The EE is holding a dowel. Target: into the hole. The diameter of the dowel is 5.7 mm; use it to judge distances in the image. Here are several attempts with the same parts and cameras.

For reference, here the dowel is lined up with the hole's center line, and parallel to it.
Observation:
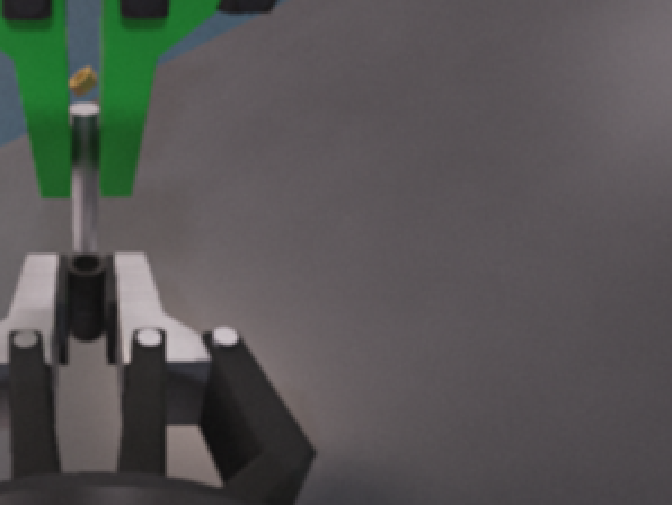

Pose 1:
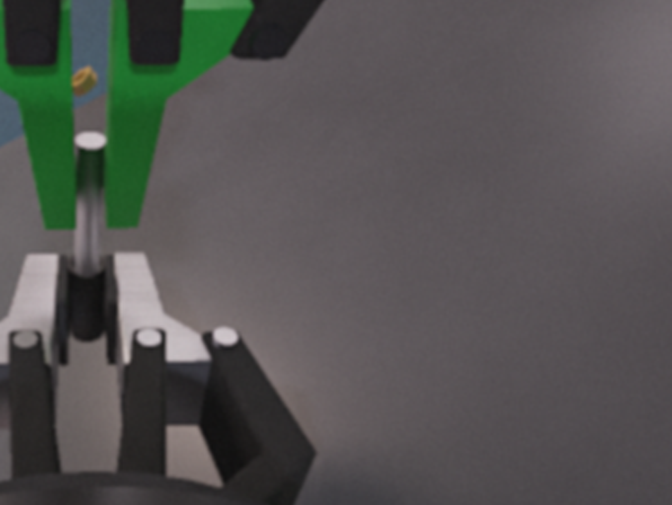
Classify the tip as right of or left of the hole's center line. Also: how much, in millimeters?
Right, 0.1 mm
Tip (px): [87, 268]
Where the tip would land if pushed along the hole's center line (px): [87, 274]

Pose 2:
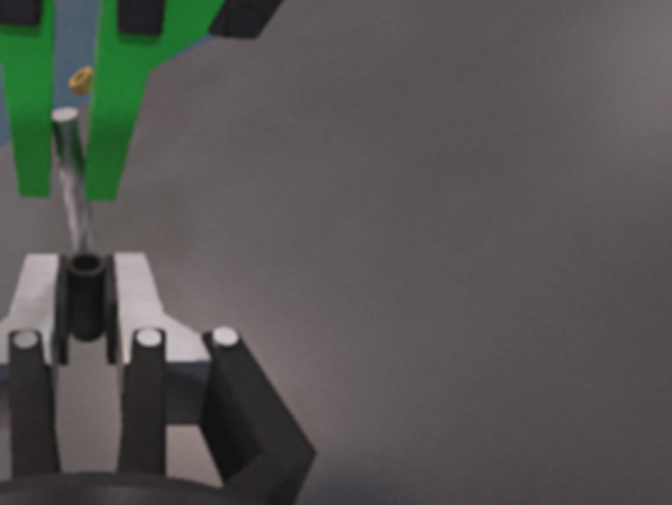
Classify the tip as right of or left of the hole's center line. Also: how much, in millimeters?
Left, 0.1 mm
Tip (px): [85, 246]
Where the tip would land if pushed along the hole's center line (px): [85, 256]

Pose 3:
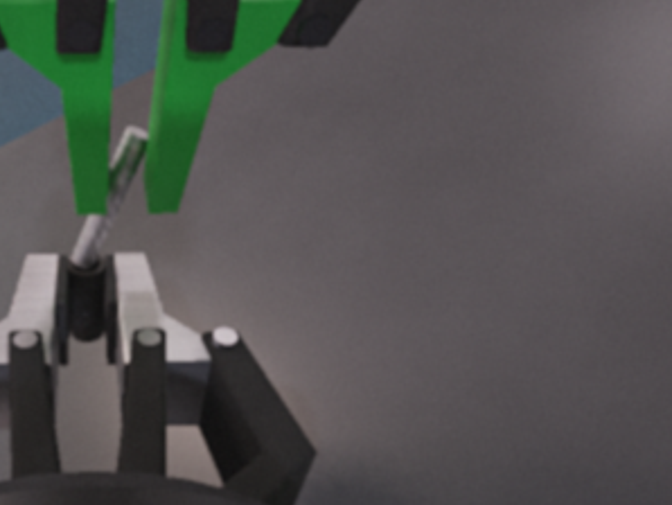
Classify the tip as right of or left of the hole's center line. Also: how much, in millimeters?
Left, 1.0 mm
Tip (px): [82, 261]
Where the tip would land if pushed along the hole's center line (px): [82, 265]

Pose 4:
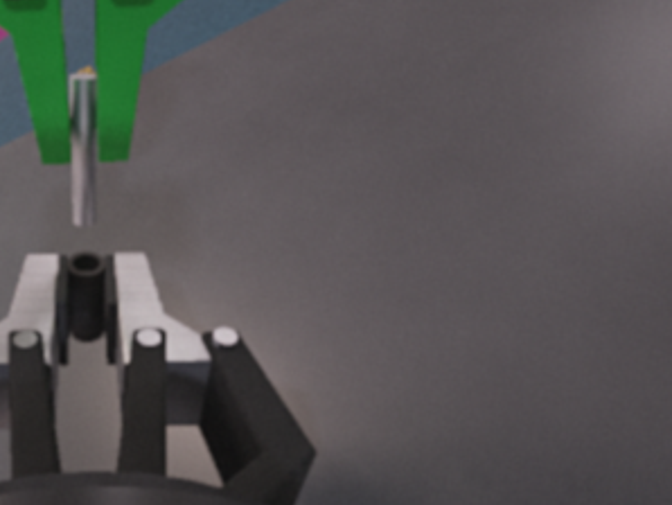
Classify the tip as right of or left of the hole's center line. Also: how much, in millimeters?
Left, 0.3 mm
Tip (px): [84, 221]
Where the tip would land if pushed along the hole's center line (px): [85, 246]

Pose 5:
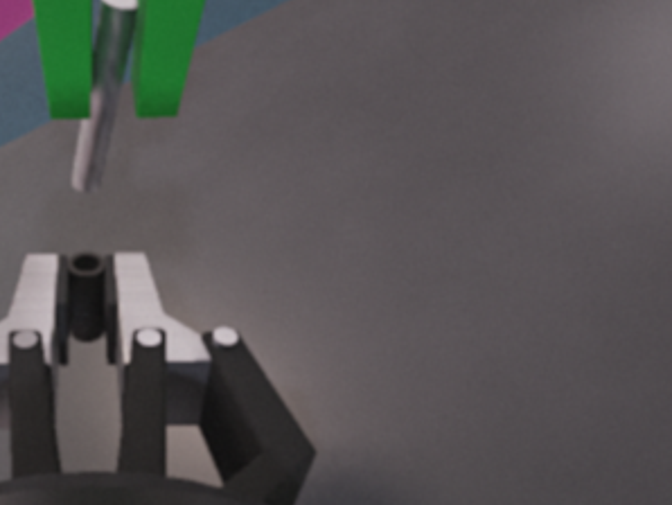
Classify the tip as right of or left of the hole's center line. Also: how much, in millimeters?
Right, 0.2 mm
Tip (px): [86, 183]
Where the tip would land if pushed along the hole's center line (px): [87, 291]

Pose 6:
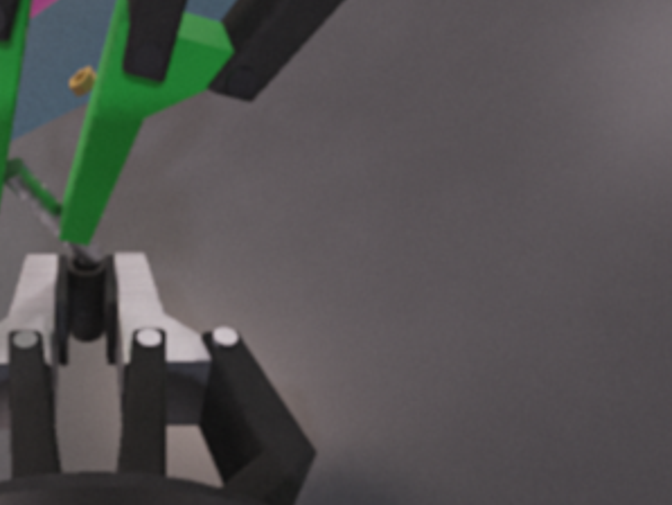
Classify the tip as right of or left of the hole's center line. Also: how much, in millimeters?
Right, 1.4 mm
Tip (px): [92, 256]
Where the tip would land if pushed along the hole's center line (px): [92, 261]

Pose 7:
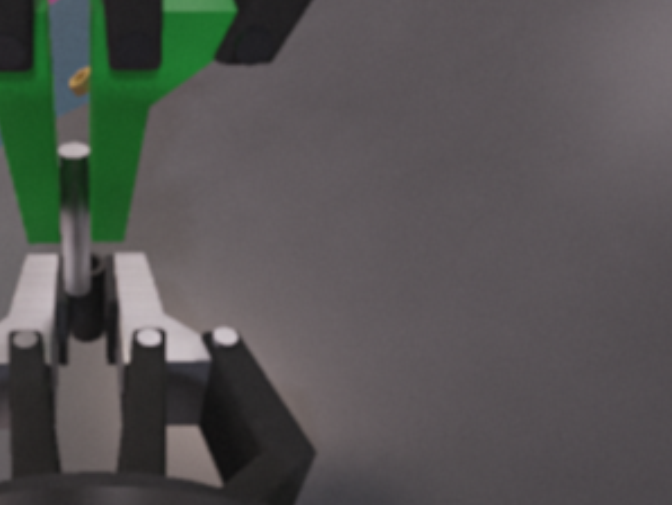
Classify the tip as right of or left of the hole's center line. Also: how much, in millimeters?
Left, 2.2 mm
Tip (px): [77, 287]
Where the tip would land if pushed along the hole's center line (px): [77, 291]
